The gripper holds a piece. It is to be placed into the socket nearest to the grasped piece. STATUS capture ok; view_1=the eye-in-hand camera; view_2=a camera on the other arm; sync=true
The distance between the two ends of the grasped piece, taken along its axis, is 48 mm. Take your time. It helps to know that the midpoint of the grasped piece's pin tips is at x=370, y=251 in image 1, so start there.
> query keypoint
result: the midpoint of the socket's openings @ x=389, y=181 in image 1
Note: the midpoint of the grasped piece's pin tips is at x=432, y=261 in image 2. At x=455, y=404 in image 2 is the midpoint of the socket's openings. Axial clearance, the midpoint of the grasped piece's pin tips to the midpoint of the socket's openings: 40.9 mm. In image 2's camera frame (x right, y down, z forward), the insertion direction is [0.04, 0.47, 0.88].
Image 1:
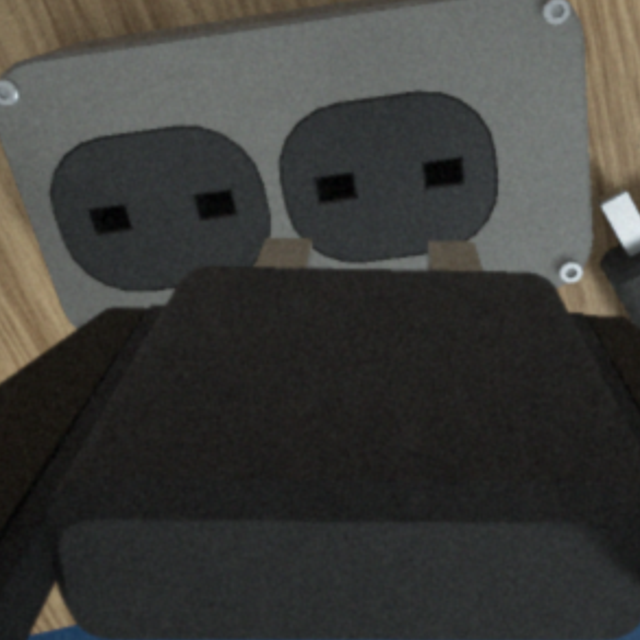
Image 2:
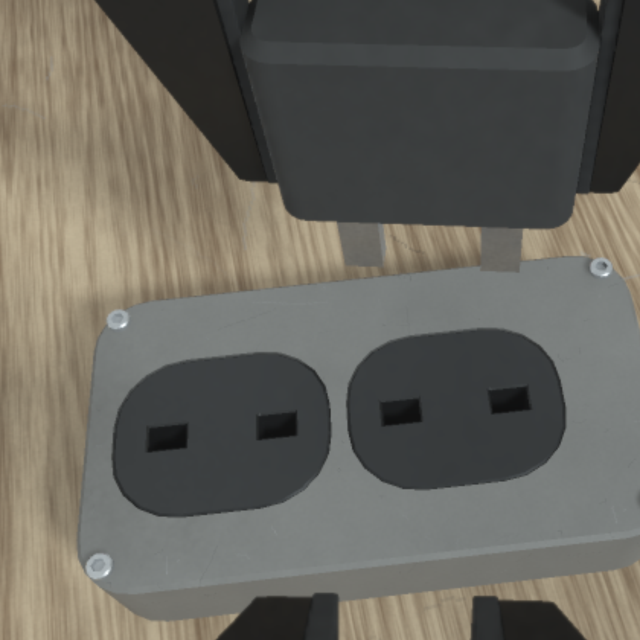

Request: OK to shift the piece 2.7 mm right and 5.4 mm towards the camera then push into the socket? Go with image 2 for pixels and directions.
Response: No. Roll the piece 10° counterclockwise, as seen from its back end. Then make that move, and push it straight in.

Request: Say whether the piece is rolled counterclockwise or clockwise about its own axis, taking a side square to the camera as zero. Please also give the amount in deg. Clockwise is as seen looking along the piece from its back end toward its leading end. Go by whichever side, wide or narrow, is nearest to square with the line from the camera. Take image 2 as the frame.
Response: Clockwise, 7°

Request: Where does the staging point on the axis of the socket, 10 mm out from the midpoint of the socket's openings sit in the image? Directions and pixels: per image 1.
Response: x=390, y=200

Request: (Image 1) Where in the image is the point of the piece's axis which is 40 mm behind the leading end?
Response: x=364, y=487

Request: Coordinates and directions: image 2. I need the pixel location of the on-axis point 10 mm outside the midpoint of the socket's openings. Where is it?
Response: x=454, y=380

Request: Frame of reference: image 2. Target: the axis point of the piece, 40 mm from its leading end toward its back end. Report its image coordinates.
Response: x=422, y=66

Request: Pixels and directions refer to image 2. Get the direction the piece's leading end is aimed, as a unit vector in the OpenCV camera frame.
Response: [0.03, 0.48, 0.88]

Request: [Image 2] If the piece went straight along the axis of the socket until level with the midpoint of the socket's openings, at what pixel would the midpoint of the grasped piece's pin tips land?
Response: x=440, y=382

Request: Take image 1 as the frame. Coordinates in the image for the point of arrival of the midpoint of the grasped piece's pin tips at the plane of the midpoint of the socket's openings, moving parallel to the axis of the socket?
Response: x=373, y=156
